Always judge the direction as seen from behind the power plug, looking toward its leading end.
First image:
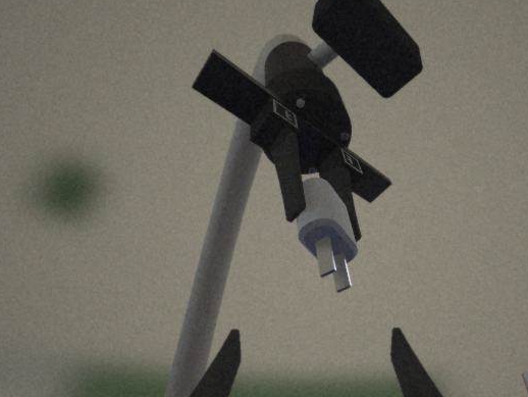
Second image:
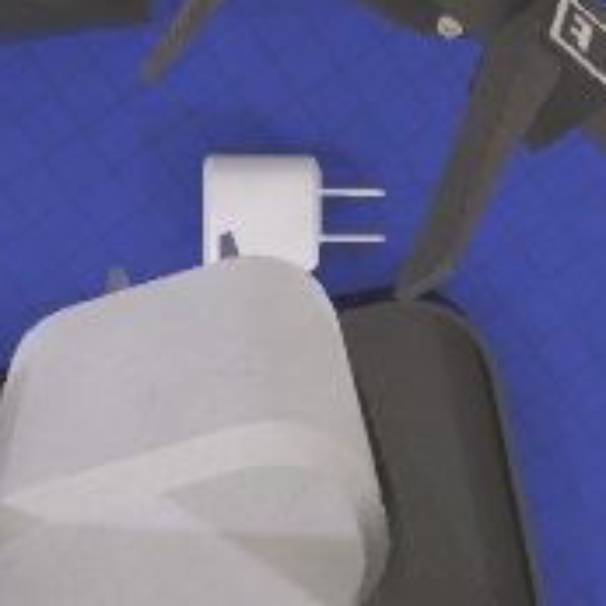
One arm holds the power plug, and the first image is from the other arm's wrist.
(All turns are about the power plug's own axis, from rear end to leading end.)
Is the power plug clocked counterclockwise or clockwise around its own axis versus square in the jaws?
Counterclockwise
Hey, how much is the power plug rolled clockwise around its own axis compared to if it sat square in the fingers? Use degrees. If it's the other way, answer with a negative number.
-19
